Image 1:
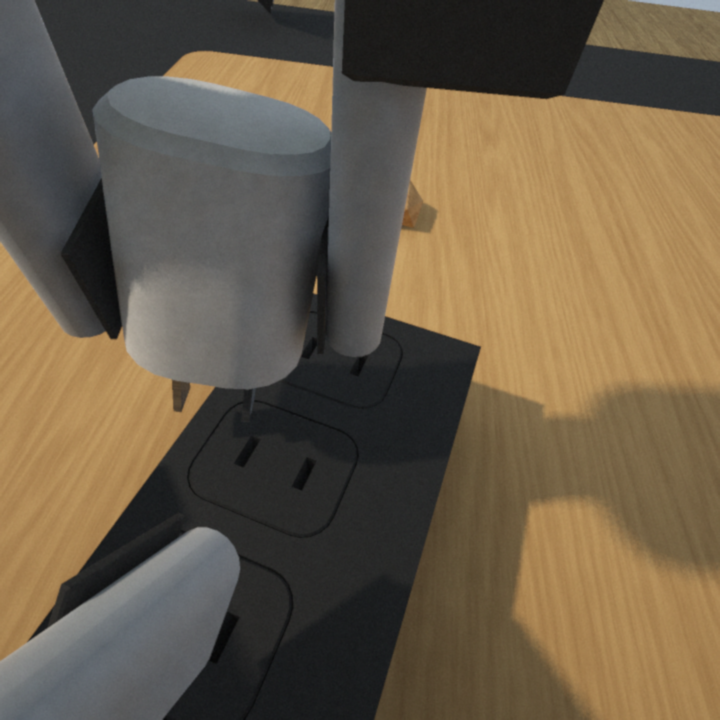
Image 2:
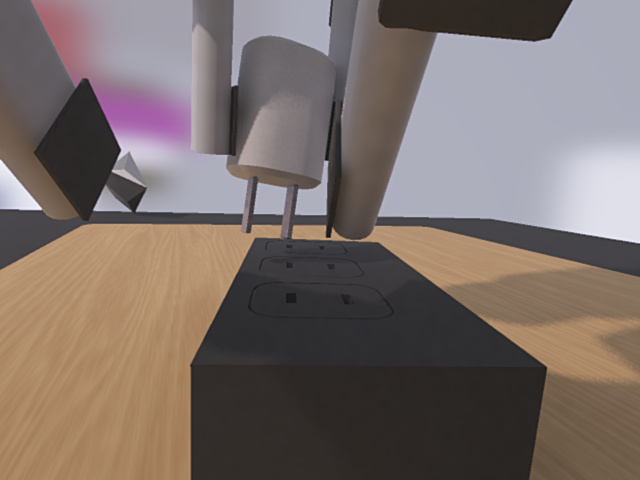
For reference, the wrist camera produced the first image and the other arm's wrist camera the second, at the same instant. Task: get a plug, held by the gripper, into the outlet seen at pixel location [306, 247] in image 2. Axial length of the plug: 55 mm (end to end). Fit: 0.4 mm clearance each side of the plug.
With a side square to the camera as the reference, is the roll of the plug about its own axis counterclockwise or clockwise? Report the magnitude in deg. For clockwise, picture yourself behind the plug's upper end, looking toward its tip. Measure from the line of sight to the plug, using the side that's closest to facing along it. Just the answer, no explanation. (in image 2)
17° counterclockwise
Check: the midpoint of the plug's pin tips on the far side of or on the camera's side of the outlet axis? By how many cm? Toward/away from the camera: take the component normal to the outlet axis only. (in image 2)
2.85 cm to the camera's side
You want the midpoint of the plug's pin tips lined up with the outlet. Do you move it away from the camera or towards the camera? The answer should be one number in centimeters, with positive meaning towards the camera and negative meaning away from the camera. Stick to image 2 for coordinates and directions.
-2.85
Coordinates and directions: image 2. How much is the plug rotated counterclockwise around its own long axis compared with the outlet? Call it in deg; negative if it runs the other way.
19
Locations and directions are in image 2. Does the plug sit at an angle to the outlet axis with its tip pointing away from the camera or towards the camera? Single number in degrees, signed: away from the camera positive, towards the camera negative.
-9
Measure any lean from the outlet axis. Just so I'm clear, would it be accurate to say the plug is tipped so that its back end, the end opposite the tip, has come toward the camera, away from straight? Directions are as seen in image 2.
No
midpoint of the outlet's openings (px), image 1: (334, 356)
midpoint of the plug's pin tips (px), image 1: (215, 405)
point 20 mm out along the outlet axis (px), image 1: (338, 294)
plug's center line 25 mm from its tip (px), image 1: (218, 305)
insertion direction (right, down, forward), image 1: [-0.08, 0.64, 0.76]
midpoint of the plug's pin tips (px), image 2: (266, 235)
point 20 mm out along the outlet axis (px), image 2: (308, 194)
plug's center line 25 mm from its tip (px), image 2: (277, 154)
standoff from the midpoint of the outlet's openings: 0.83 cm
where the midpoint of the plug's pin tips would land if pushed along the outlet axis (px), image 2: (265, 262)
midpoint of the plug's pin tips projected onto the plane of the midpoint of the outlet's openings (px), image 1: (221, 428)
